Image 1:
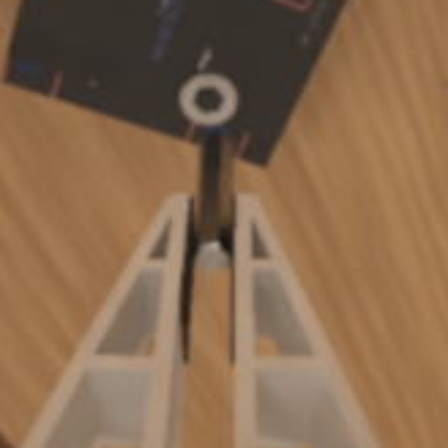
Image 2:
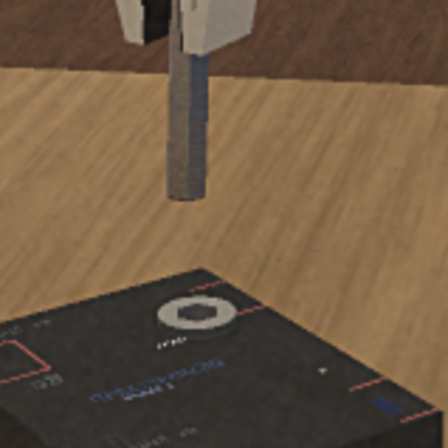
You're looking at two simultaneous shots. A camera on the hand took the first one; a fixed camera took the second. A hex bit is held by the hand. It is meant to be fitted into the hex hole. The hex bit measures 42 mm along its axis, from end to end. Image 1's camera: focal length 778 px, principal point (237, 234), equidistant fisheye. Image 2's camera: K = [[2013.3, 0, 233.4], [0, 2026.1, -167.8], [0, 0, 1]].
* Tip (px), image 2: (185, 196)
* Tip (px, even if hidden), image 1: (215, 144)
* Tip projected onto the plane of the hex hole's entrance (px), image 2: (189, 308)
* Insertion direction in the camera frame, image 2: [0.02, 0.98, 0.18]
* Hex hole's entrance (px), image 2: (197, 312)
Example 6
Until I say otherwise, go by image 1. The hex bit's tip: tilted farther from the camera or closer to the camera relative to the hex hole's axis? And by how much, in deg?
5 degrees closer
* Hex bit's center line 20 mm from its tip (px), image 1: (214, 193)
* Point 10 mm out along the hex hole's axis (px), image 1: (207, 116)
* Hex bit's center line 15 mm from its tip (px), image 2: (187, 121)
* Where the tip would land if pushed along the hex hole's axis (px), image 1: (217, 102)
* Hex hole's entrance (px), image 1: (208, 100)
